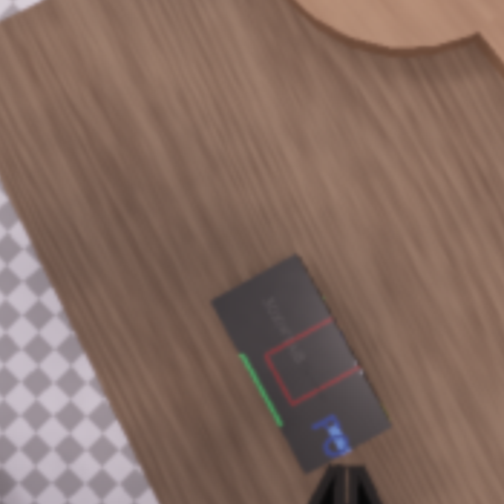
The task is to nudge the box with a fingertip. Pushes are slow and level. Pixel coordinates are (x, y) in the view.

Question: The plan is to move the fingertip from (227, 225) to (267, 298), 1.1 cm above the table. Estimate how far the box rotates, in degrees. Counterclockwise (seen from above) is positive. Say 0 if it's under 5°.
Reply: 0
